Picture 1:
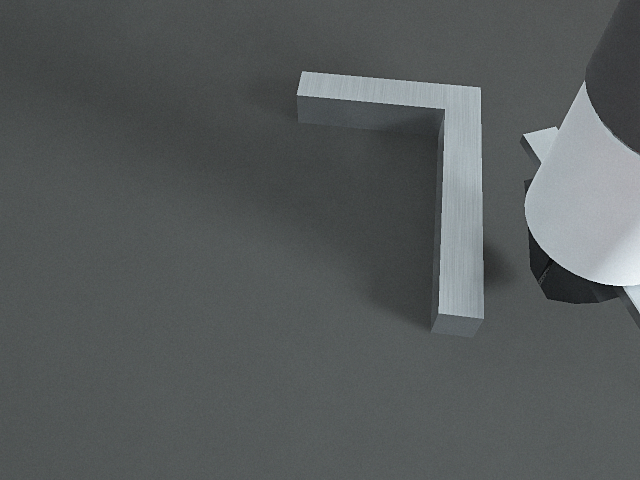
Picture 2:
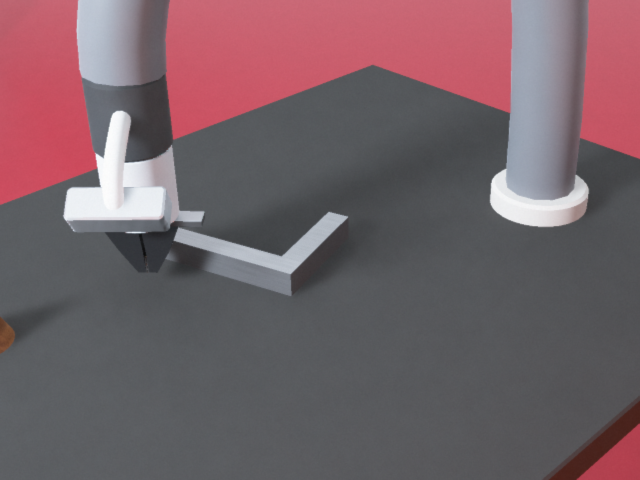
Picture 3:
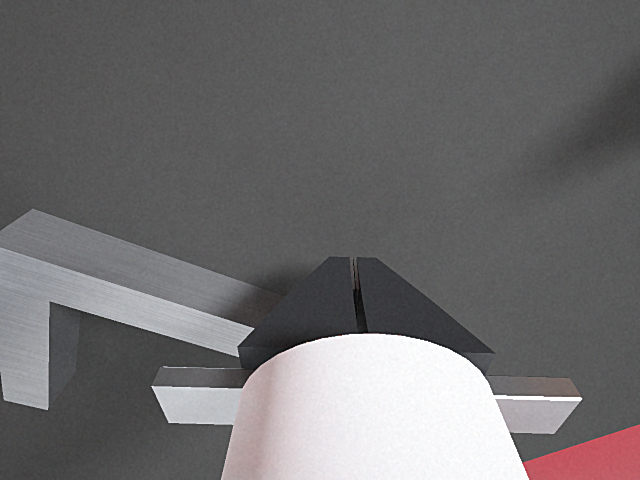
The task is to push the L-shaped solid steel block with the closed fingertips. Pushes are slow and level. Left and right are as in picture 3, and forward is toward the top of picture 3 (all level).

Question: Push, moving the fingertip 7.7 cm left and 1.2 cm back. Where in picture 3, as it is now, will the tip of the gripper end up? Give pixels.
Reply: (151, 296)

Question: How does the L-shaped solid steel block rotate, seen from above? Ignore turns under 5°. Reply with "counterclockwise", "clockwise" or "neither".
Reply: neither
